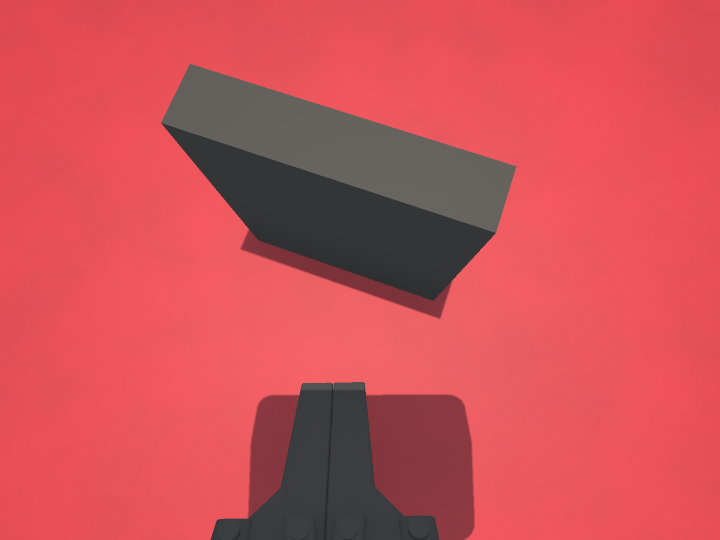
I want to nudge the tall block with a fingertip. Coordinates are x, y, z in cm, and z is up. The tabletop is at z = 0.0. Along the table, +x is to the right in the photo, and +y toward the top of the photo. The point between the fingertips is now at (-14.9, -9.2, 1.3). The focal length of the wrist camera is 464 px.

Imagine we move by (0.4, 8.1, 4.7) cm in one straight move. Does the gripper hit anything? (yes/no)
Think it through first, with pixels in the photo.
Path of the gripper's tip: (334, 393) to (340, 41)
Height above the table: 1.3 cm to 6.0 cm
After 4.0 cm, a finger hits the tall block at (368, 248).
Answer: yes
